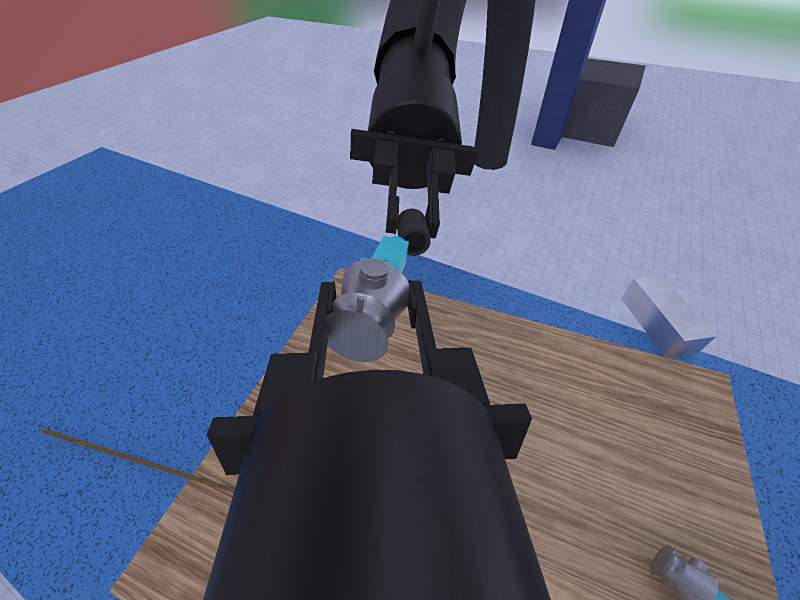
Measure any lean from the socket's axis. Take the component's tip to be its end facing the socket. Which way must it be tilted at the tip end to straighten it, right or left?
left
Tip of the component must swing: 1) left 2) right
1
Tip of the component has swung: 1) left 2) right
2
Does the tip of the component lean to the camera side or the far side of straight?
It leans to the far side, by 4°.
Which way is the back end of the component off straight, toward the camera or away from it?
Toward the camera, by 4°.
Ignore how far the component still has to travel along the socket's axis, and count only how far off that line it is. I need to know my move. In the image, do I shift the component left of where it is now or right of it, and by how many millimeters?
Right of it, 9.6 mm
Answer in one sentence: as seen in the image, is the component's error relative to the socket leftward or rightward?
Its error is leftward.
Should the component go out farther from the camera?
Yes
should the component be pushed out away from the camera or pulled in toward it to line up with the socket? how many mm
pushed out away from the camera, 1.9 mm
